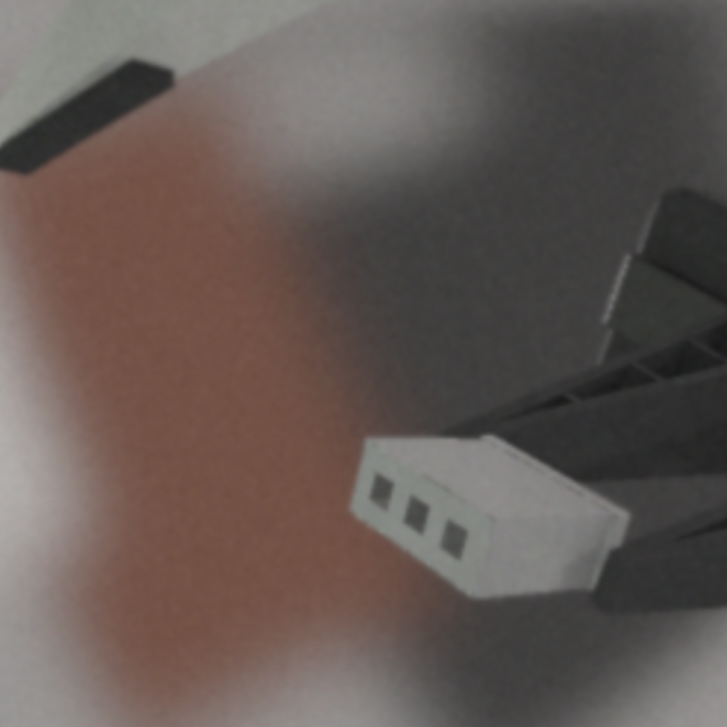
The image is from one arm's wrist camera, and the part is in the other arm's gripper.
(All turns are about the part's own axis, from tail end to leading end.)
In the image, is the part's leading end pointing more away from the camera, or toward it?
Toward
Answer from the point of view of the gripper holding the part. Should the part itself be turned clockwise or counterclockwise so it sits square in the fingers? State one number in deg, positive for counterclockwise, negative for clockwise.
7.2
